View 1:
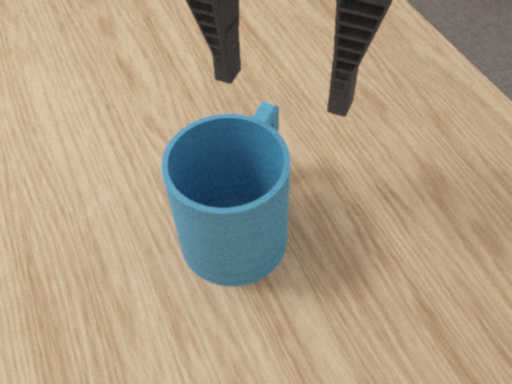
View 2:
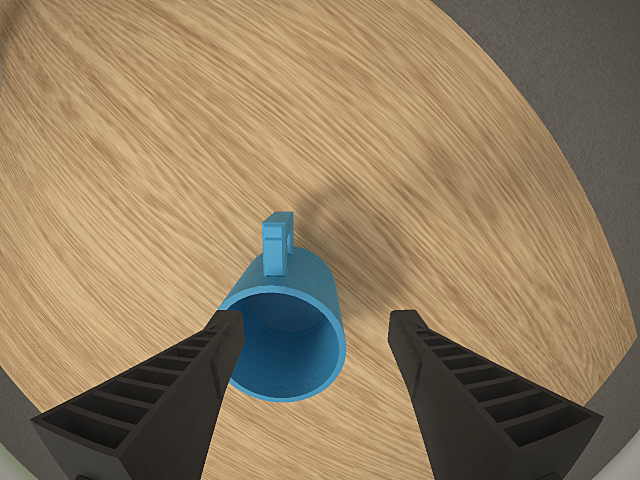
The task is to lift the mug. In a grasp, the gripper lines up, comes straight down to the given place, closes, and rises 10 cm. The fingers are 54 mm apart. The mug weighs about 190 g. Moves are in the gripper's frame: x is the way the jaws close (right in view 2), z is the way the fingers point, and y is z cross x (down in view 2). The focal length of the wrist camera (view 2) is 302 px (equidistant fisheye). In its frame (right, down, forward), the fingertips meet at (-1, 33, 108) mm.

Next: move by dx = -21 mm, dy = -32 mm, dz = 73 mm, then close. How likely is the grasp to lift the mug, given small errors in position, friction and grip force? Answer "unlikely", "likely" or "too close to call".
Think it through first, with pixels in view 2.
Open fingertips: (234, 216) and (326, 215)
Their height above the table: 43 mm
Way in: clear.
The fingers overlap it by 28 mm from their tips.
Width at the pads: 11 mm
Once gripped, the pads press on it head-on.
Weight: about 190 g
Center of mass: (283, 303), 56 mm horizontally from the middle of where it's gripped
The pads can hold that.
Answer: likely

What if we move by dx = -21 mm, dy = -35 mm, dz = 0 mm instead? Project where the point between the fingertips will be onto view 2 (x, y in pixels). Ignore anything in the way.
(253, 234)

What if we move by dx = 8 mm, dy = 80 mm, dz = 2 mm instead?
(333, 457)

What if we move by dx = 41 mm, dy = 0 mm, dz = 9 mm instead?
(415, 315)

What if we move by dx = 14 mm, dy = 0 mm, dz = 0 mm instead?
(353, 328)
